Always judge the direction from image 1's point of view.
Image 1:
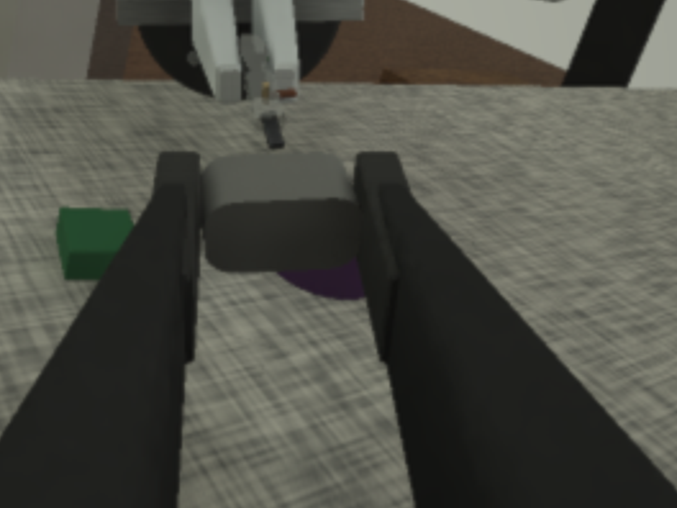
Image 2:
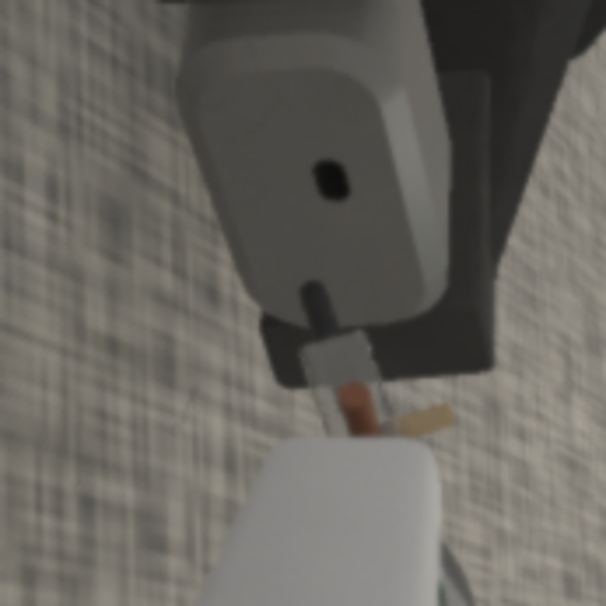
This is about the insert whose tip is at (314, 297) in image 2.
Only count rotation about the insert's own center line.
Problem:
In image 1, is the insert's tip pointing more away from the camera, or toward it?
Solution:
toward

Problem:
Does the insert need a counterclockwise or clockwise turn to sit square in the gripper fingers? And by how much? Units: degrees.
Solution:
0 deg

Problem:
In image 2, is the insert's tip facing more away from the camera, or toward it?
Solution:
away
